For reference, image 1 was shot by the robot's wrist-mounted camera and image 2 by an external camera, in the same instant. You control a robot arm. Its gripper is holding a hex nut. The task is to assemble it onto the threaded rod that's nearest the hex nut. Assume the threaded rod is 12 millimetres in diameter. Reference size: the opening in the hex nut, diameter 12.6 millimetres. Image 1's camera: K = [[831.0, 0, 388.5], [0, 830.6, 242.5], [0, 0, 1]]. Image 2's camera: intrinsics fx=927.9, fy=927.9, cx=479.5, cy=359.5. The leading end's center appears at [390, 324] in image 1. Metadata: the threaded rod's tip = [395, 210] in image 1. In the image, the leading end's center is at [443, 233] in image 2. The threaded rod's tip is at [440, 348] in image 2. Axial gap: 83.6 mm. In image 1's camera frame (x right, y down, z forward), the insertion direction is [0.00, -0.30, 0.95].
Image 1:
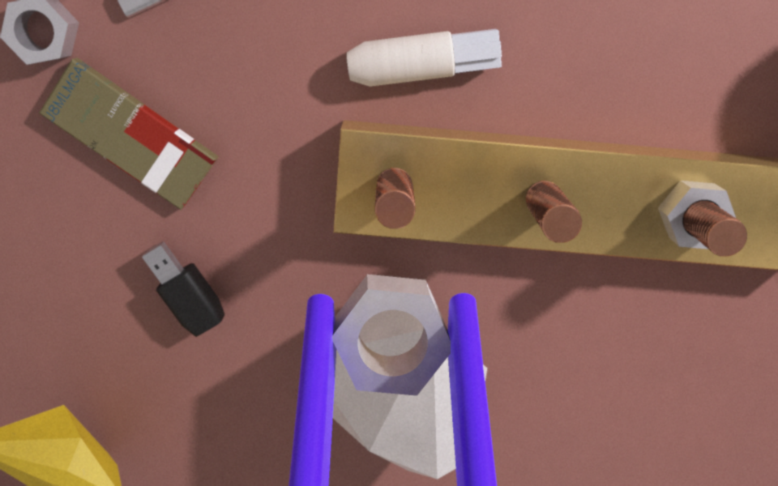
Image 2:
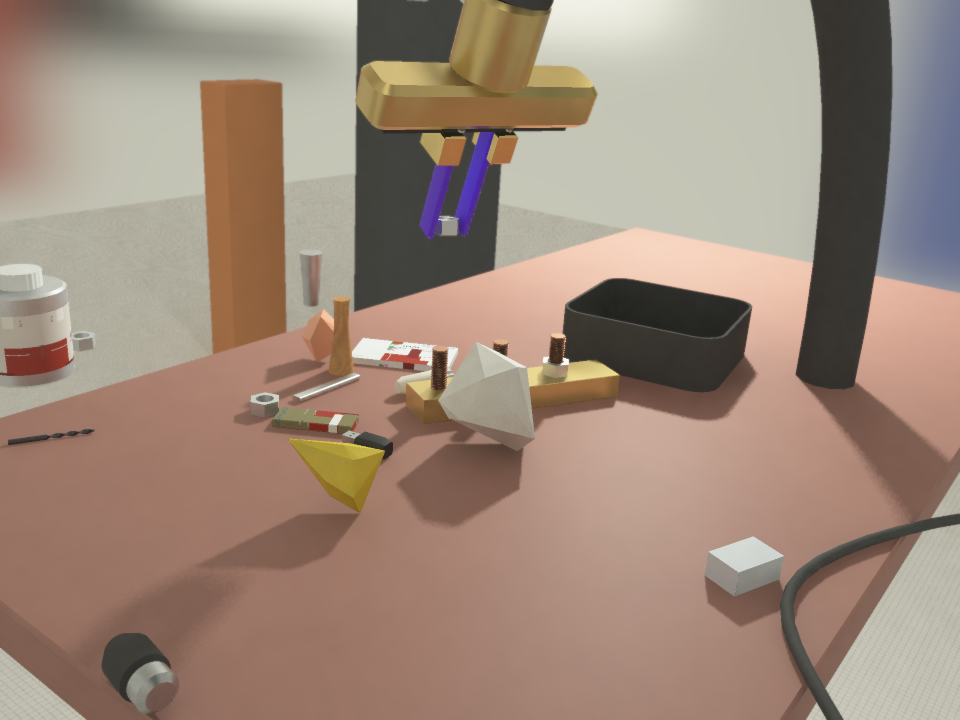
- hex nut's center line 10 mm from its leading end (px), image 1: [392, 343]
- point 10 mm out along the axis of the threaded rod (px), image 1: [395, 219]
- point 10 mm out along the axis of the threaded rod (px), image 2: [440, 335]
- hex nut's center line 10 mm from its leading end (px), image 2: [444, 218]
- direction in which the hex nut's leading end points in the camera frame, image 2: [-0.05, 0.96, 0.28]
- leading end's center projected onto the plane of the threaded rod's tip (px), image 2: [438, 348]
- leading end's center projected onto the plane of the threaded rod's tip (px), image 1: [390, 210]
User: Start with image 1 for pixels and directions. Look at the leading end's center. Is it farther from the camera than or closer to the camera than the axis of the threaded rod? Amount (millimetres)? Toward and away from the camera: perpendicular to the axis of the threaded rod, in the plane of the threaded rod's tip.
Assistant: 0 mm
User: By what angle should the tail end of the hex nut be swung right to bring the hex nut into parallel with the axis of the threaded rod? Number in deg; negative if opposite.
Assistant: -2.1
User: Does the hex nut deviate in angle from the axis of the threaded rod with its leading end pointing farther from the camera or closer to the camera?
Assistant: farther
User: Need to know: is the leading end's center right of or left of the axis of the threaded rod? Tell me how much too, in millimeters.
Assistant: 1 mm left
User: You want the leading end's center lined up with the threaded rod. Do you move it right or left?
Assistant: right
